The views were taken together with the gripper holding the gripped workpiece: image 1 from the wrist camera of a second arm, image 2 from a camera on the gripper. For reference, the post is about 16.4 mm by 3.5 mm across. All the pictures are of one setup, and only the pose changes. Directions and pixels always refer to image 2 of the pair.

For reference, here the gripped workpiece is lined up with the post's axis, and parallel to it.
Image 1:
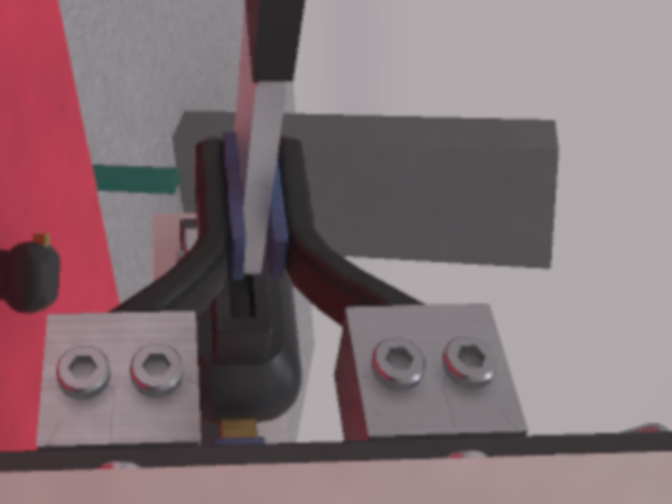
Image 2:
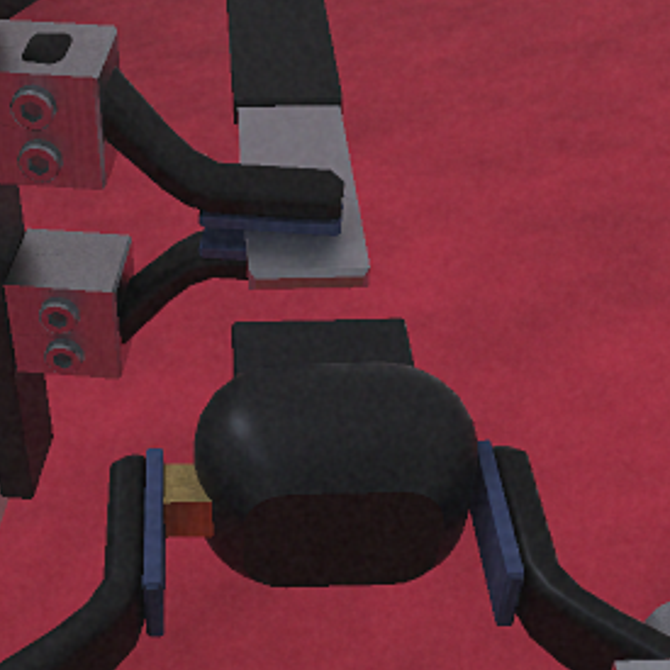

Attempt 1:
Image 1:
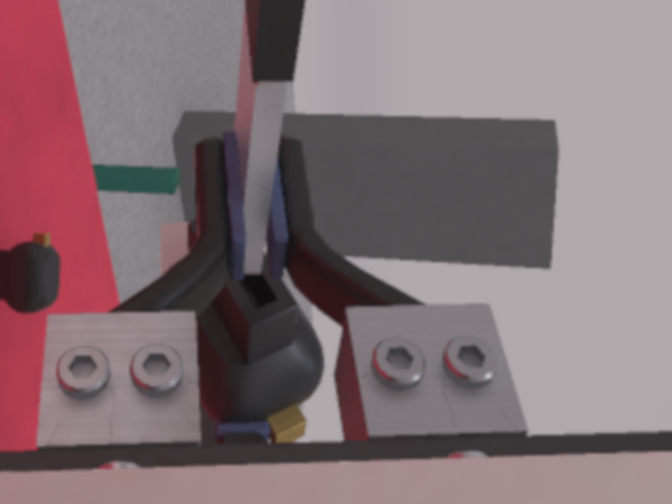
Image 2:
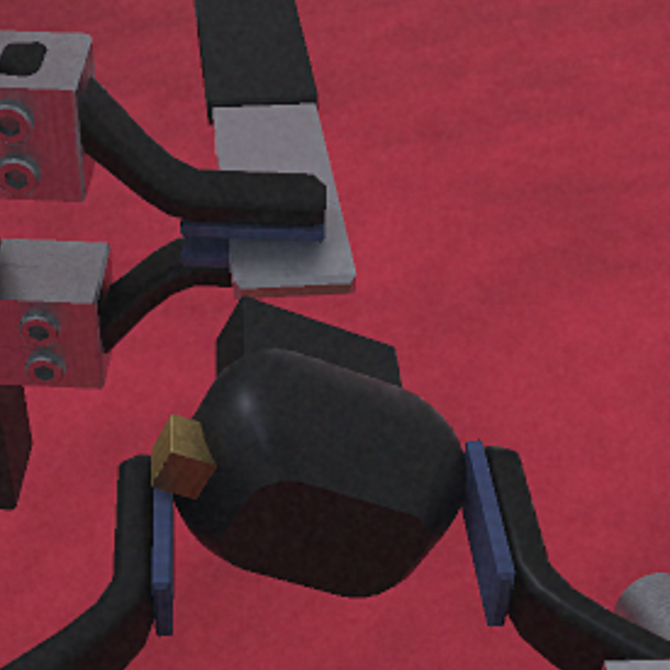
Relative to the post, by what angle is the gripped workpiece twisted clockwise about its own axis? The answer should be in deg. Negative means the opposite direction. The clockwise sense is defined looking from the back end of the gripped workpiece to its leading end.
25
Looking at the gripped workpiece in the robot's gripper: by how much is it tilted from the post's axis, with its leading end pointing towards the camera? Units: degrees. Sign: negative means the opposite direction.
-2
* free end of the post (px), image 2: [295, 291]
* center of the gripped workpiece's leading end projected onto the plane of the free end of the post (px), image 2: [295, 290]
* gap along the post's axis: 10.9 mm

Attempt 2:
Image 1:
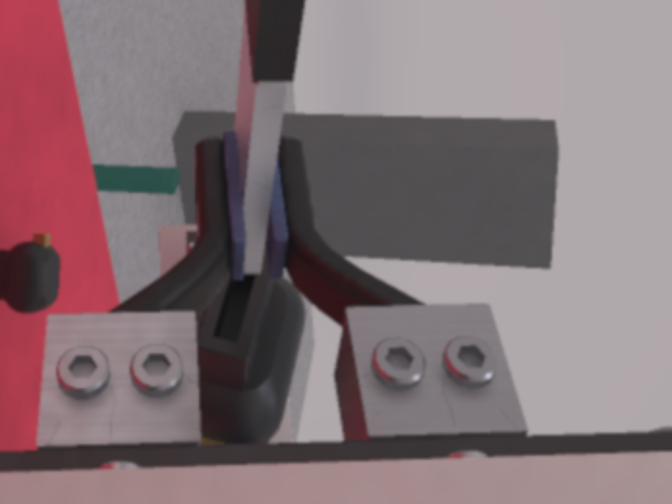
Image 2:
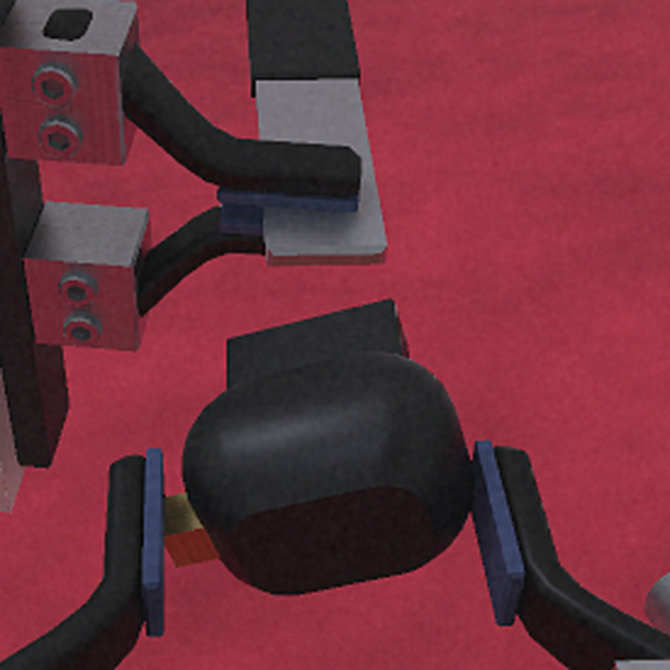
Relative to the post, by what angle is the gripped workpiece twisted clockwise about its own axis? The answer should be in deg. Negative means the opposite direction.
-18
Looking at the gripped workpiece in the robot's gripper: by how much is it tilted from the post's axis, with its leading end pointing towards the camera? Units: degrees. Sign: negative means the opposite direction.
-1
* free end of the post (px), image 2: [327, 259]
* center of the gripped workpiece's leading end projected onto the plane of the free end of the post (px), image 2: [308, 261]
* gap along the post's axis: 16.4 mm

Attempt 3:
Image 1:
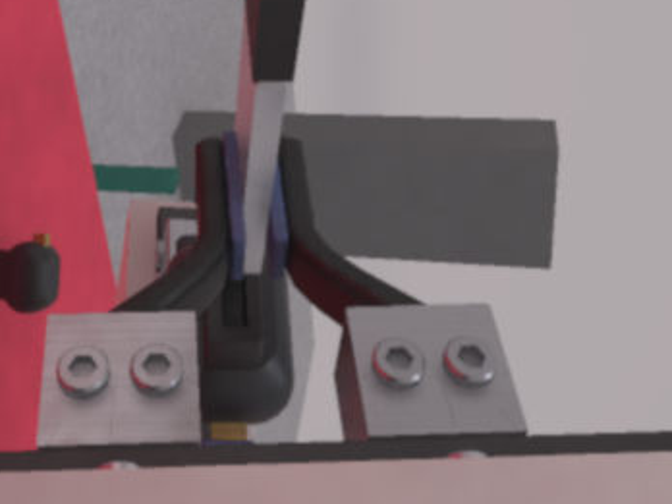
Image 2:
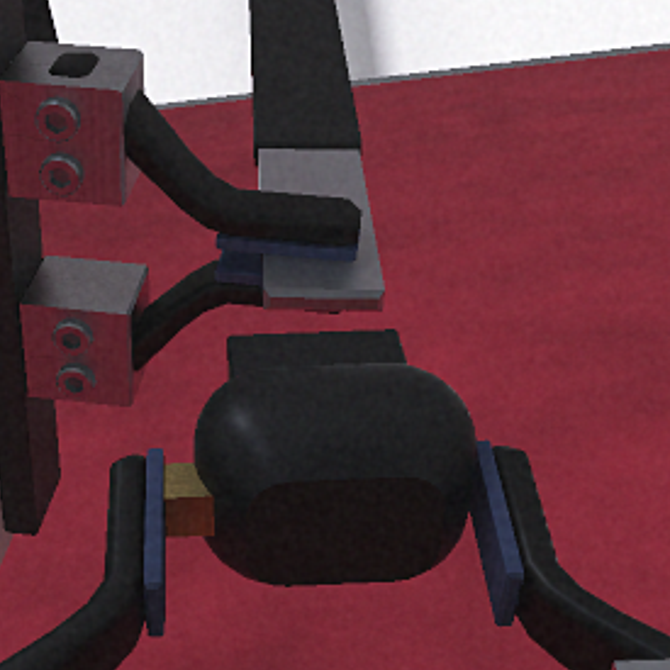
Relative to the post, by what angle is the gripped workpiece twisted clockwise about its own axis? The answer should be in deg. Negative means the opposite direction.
-1
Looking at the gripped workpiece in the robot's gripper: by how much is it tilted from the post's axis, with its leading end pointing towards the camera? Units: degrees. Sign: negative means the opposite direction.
0
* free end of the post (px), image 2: [324, 303]
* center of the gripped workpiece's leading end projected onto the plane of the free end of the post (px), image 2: [307, 311]
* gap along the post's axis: 11.4 mm

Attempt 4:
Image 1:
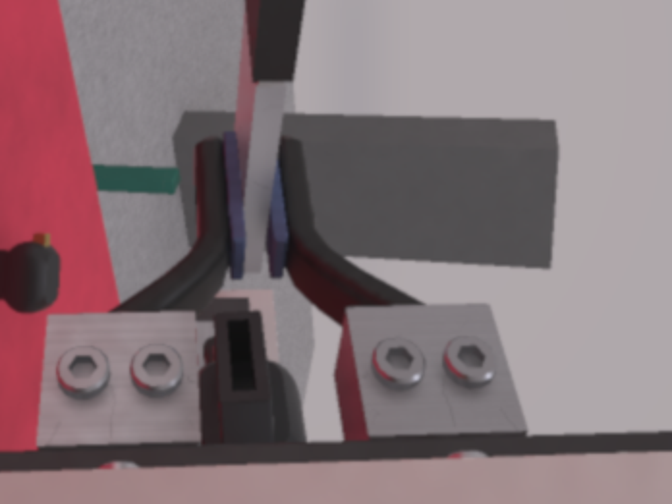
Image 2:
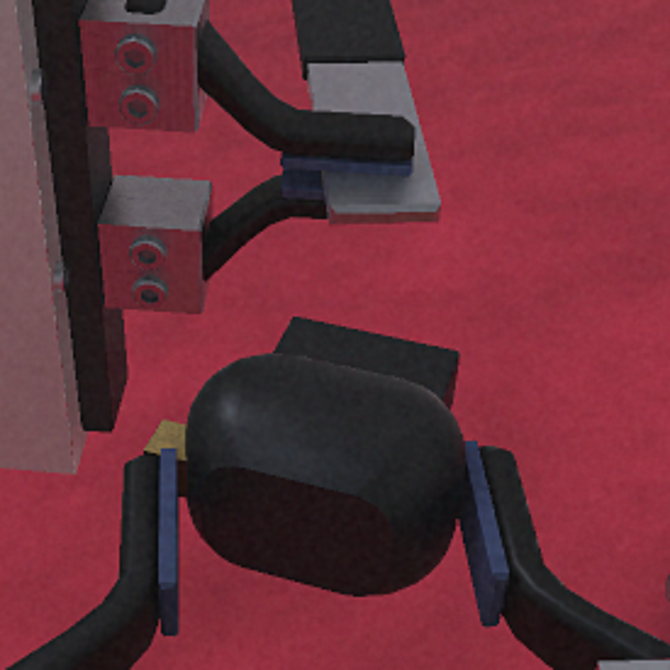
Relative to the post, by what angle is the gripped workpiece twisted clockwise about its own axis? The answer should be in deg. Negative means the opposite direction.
0
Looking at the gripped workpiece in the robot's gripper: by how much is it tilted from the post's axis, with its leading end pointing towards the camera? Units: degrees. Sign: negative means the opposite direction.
-9
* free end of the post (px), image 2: [385, 217]
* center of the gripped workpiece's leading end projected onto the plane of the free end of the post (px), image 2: [347, 213]
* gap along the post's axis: 32.7 mm

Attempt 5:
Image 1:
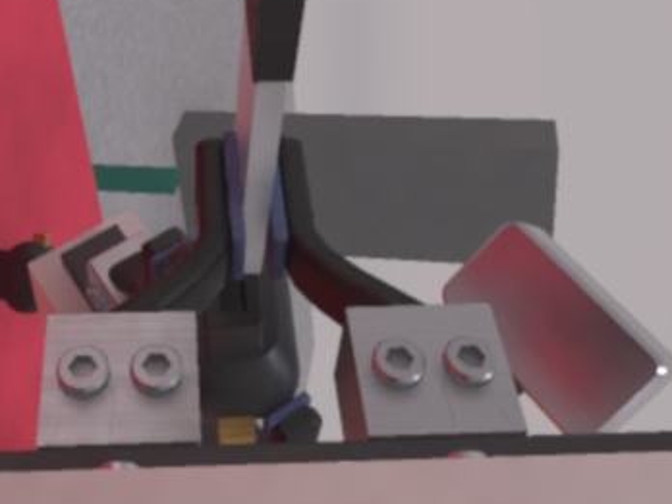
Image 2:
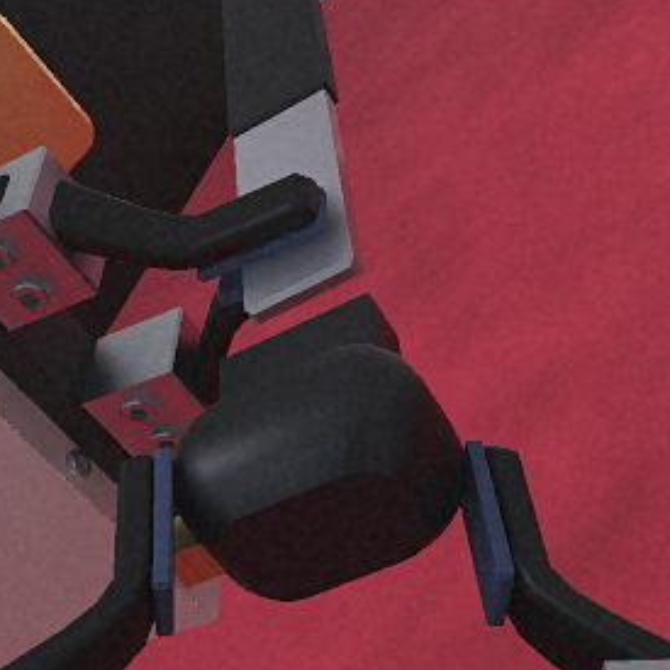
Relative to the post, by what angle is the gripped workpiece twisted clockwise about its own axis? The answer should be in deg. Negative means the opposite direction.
1
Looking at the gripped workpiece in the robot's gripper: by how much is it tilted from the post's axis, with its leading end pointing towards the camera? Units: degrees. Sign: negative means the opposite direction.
-2
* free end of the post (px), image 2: [304, 295]
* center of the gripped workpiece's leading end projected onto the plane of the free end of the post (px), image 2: [303, 310]
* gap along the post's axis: 8.0 mm
